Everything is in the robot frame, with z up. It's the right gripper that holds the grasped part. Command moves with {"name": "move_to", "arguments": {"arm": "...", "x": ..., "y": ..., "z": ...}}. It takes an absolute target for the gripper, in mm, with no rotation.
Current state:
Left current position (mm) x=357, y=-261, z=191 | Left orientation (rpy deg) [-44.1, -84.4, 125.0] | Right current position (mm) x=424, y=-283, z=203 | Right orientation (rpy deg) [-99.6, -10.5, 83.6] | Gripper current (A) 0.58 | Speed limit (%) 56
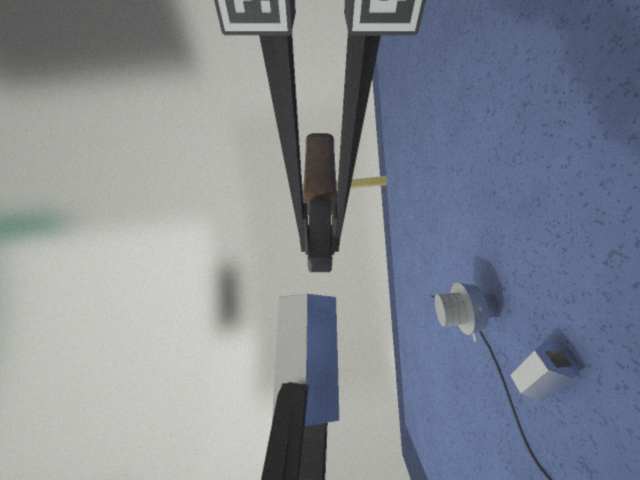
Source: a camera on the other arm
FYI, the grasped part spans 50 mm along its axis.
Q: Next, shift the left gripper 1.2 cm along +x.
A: {"name": "move_to", "arguments": {"arm": "left", "x": 369, "y": -261, "z": 191}}
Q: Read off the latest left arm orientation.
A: [-44.1, -84.4, 125.0]
